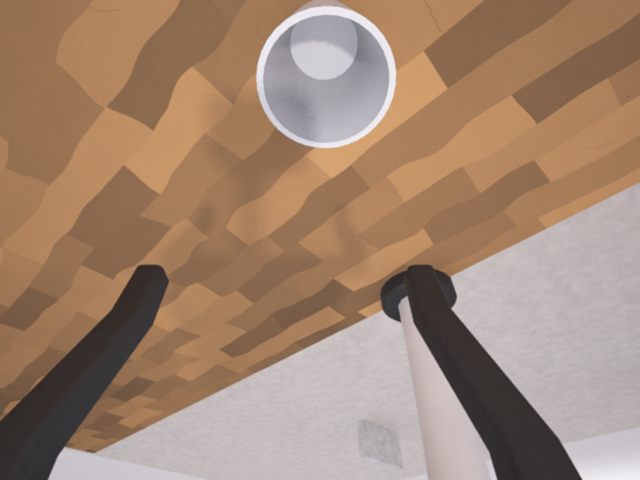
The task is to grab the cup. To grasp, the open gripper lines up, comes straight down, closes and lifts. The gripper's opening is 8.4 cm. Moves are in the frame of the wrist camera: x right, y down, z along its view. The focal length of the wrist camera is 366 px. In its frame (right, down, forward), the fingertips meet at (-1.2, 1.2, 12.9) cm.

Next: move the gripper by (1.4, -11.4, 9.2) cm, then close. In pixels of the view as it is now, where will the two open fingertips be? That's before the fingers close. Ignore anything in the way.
(254, 71) and (393, 72)

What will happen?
It's held firmly, and lifts cleanly.
